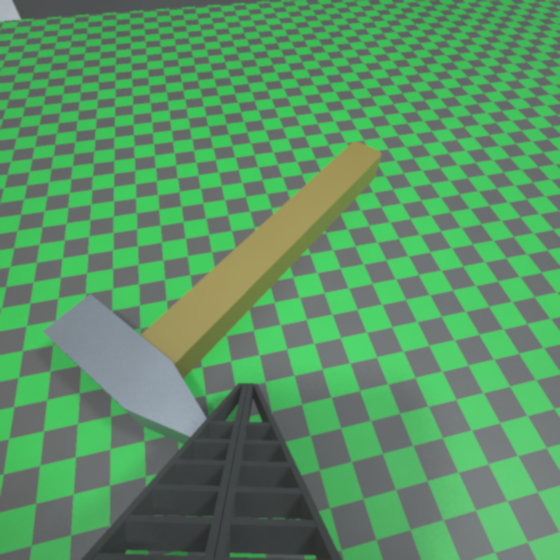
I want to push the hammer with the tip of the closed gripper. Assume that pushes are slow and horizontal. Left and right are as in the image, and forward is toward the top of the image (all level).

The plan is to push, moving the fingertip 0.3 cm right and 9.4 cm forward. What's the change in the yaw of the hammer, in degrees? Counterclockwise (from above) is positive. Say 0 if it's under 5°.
19
